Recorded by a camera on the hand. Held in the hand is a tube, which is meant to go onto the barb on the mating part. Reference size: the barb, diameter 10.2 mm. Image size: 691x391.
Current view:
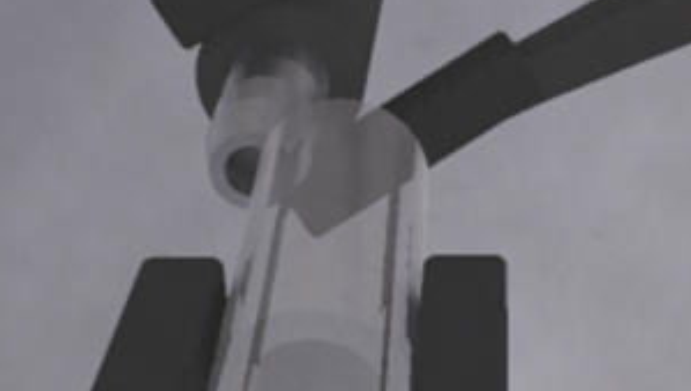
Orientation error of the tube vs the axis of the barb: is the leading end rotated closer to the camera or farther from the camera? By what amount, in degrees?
1° closer
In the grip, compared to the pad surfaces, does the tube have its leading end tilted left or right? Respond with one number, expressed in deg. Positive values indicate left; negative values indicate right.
1
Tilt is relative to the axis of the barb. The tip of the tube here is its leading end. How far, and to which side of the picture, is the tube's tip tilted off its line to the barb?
2° to the left
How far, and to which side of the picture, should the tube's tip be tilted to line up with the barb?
2° to the right
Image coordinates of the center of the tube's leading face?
(343, 175)
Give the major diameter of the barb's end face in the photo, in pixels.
87
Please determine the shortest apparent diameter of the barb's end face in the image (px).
77
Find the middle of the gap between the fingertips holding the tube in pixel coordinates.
(326, 299)
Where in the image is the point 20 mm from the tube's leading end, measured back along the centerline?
(329, 282)
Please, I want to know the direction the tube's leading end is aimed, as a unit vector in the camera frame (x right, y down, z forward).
[-0.01, -0.52, 0.85]
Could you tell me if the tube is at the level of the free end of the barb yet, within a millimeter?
yes
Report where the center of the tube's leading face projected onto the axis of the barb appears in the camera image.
(251, 173)
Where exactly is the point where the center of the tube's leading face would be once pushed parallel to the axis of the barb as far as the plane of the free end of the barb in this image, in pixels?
(343, 173)
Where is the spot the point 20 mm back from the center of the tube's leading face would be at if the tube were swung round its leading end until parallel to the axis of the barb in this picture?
(323, 275)
